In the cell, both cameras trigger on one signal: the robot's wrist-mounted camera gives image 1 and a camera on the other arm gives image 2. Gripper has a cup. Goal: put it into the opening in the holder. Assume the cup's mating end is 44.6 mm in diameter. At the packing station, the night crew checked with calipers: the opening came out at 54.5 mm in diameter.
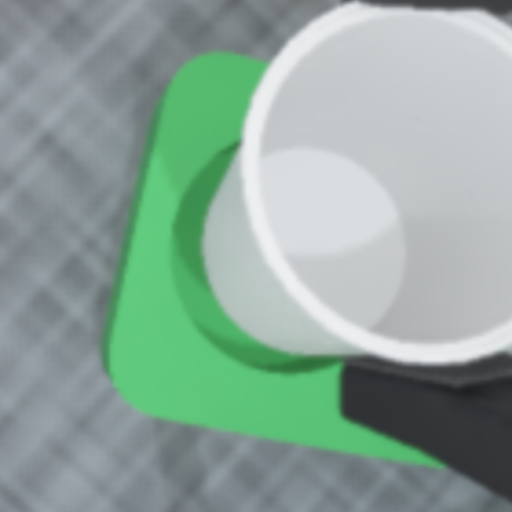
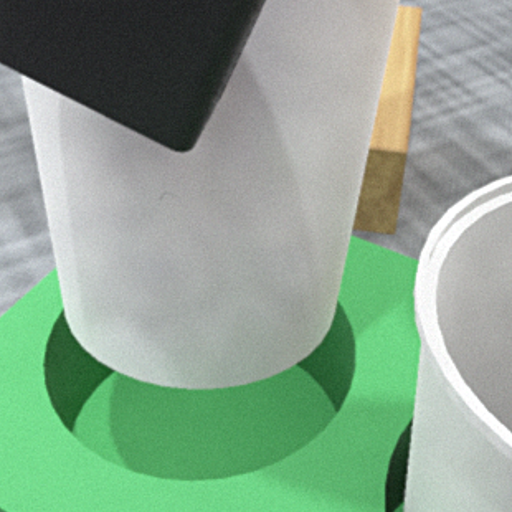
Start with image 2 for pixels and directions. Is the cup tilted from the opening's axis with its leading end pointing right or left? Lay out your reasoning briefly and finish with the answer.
Leading end at (201, 292)
30 mm back along its center line: (203, 132)
If it were straight, that would be at (193, 145)
The difference has a component of 11.0 px right
At about 6.92 px/mm, that's 11.0 / 6.92 = 1.6 mm
Its tail end leans asin(1.6 / 30) = 3° that way, so its leading end points left
=> left

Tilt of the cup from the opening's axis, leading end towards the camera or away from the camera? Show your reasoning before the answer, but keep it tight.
If it were straight, the cup would be seen about 45° from end-on
It's seen about 51° from end-on
Its tail end leans 51 - 45 = 6° away from the camera, so its leading end points towards the camera
=> towards
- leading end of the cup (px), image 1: (308, 248)
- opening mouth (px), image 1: (292, 251)
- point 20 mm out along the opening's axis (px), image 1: (314, 248)
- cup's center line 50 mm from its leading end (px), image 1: (382, 201)
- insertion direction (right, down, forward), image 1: [-0.31, 0.09, 0.95]
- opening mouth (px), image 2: (201, 345)
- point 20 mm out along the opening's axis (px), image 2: (196, 262)
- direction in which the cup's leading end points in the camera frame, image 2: [-0.06, 0.82, 0.57]
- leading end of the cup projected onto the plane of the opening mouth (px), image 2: (204, 344)
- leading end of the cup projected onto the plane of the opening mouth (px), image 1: (293, 250)
